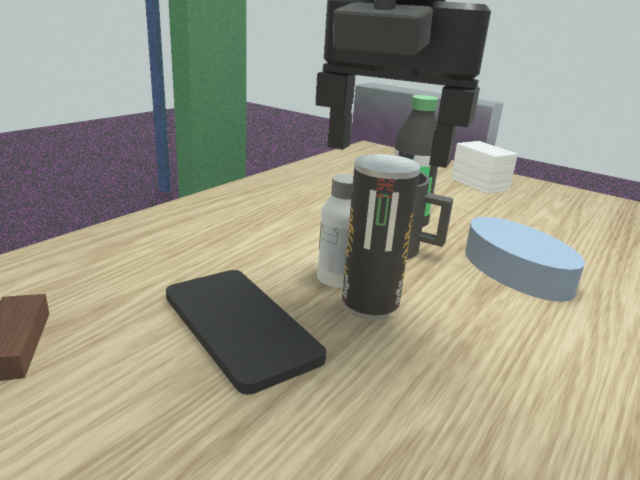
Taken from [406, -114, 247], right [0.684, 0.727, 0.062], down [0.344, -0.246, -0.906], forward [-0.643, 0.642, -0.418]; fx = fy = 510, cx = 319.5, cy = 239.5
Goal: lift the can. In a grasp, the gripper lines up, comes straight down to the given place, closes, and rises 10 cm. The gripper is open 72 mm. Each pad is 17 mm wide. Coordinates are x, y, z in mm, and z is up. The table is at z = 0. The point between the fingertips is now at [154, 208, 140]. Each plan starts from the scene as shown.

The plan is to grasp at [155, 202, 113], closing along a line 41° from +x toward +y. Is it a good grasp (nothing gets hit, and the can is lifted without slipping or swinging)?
Yes.

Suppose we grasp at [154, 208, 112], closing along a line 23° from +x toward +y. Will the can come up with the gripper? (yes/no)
yes

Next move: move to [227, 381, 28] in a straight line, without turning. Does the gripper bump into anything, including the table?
Yes

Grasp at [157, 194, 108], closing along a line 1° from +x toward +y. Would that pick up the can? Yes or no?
Yes

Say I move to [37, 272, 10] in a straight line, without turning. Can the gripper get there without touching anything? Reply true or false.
false

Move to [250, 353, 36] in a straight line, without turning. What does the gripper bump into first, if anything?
The can

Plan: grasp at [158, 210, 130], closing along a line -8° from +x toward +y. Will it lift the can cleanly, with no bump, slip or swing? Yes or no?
Yes

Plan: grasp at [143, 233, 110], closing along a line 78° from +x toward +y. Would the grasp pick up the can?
No.

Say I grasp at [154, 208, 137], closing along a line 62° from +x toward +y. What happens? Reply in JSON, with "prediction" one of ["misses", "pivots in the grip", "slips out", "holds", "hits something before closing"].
{"prediction": "misses"}

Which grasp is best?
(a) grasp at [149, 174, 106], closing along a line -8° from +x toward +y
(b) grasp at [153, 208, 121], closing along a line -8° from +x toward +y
(b)

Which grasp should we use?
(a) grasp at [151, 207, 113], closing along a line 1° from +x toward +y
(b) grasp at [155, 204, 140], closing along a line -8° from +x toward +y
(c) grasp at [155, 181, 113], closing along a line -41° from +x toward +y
(a)
